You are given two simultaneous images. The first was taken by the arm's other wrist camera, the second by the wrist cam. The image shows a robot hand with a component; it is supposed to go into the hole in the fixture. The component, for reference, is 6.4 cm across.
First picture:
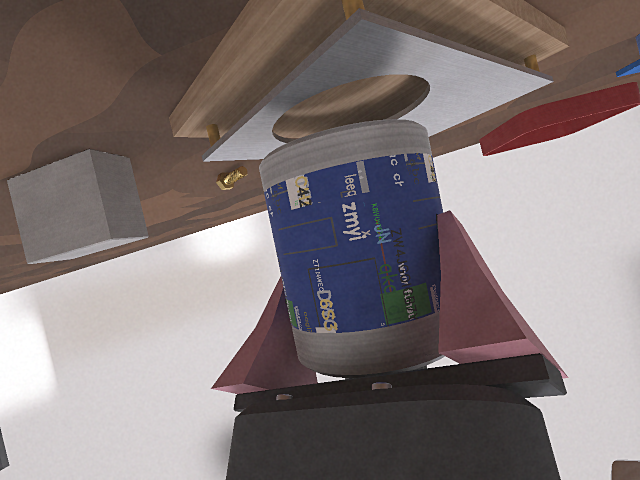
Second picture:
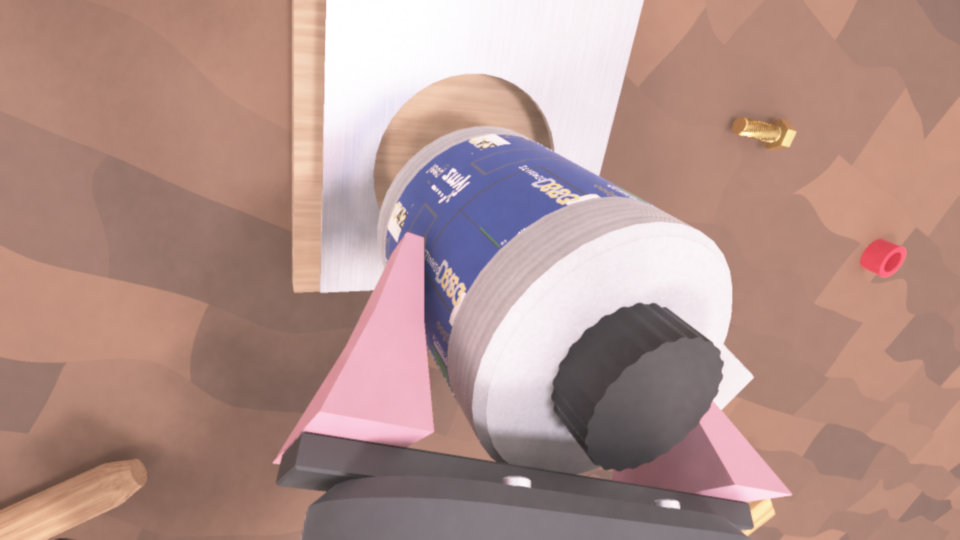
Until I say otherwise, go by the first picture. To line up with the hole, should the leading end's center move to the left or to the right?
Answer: Right

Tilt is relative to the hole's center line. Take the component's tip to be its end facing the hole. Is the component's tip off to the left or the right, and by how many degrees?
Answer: The right, 2°

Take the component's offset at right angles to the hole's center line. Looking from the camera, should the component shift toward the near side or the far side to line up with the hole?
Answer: Far side

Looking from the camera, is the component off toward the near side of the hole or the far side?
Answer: Near side

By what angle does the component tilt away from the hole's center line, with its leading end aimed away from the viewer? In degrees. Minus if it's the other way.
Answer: -1

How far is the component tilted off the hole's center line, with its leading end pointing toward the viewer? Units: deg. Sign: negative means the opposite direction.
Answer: +1
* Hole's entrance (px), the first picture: (349, 116)
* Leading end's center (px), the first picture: (340, 148)
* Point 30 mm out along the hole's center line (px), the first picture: (366, 186)
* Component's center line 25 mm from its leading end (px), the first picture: (353, 212)
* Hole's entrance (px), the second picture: (469, 174)
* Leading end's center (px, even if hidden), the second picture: (473, 224)
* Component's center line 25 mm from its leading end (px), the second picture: (507, 258)
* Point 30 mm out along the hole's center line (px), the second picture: (505, 205)
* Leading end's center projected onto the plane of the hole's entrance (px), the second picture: (458, 208)
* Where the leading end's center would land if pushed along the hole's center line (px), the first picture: (331, 112)

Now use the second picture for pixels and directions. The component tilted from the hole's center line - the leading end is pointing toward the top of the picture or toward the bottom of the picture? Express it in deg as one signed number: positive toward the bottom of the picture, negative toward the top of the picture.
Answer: -1
